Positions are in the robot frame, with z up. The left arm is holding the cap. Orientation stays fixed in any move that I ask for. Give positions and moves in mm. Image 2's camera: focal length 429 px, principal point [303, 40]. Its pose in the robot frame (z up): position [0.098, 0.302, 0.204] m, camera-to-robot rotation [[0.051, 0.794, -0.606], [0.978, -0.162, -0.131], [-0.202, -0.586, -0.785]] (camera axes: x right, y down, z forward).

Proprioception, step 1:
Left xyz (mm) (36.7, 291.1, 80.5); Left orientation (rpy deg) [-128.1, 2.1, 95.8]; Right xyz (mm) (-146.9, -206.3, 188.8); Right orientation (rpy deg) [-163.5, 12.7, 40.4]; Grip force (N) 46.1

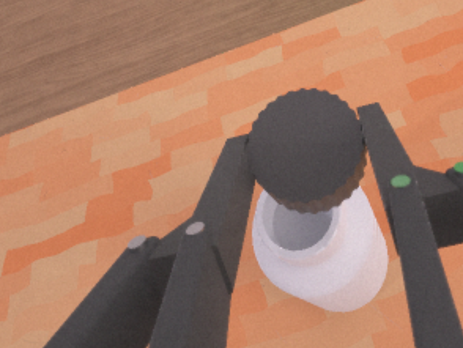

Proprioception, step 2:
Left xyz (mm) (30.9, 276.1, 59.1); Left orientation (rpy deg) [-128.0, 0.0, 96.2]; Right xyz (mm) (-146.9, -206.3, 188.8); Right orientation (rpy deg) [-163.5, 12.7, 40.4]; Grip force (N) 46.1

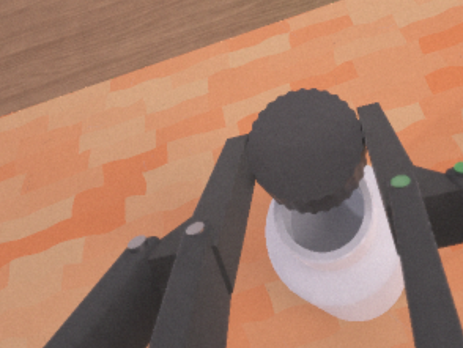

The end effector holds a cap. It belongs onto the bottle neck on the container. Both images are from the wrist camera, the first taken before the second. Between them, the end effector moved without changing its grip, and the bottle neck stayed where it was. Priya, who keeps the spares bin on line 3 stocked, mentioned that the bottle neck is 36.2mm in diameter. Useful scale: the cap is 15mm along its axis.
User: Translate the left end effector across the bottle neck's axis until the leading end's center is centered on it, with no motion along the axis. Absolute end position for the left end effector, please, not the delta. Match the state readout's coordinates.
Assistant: (48.3, 278.2, 59.1)

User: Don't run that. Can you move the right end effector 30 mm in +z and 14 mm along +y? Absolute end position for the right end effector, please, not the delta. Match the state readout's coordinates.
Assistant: (-146.9, -192.3, 218.8)
